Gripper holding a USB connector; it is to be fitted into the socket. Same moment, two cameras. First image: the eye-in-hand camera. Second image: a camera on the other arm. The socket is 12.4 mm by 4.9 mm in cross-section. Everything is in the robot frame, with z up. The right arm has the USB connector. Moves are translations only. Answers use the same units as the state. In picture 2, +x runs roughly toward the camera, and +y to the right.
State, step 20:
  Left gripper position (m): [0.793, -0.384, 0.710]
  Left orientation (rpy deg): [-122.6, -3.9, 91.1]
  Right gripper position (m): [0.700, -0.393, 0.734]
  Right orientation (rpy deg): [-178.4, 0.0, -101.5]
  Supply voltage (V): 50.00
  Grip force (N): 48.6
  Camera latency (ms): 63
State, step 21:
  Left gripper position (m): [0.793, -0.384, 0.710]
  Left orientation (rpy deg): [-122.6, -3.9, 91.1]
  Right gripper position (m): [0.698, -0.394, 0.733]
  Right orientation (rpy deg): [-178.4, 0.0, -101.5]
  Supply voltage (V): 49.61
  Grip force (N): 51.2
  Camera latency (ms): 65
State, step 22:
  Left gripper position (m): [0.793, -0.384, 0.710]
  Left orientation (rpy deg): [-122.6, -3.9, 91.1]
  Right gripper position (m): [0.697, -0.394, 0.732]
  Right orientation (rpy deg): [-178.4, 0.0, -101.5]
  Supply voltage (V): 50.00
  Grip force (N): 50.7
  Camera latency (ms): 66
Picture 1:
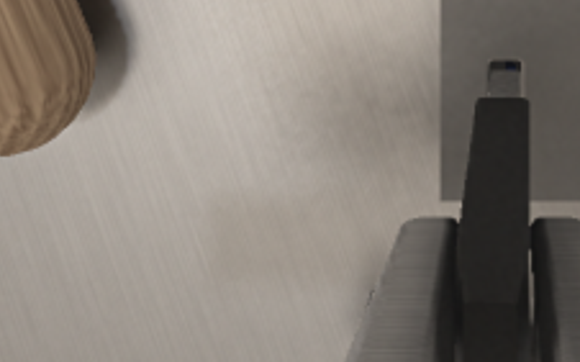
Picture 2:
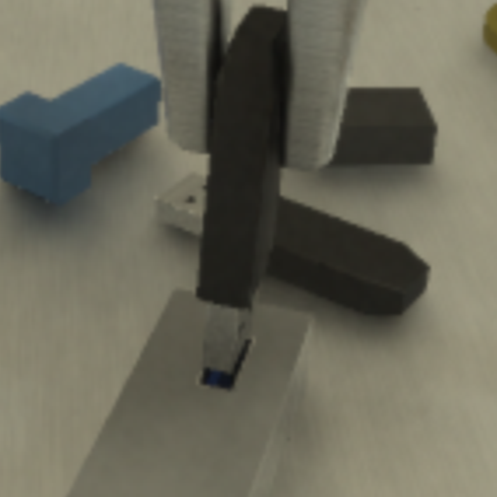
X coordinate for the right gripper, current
0.697 m
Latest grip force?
50.7 N
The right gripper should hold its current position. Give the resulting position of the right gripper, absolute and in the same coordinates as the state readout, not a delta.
[0.697, -0.394, 0.732]
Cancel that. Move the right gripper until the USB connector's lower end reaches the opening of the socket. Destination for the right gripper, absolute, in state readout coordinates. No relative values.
[0.697, -0.394, 0.729]
